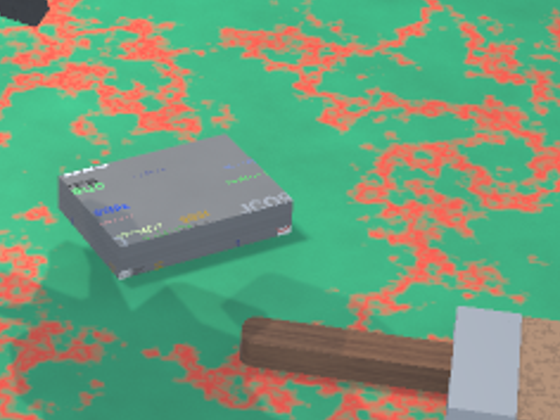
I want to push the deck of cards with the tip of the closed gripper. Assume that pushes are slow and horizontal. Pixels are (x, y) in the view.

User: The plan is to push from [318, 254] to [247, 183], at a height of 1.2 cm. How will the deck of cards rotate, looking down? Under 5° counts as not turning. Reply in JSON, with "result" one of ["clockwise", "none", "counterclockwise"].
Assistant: {"result": "counterclockwise"}
